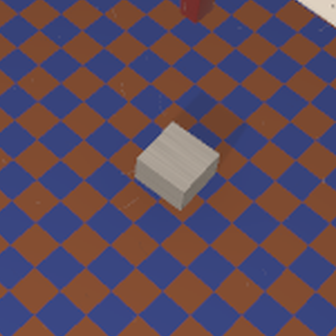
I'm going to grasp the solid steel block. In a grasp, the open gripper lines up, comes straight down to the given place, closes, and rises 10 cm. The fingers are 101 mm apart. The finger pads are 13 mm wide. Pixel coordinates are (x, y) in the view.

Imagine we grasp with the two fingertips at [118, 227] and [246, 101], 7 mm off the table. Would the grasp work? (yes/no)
yes
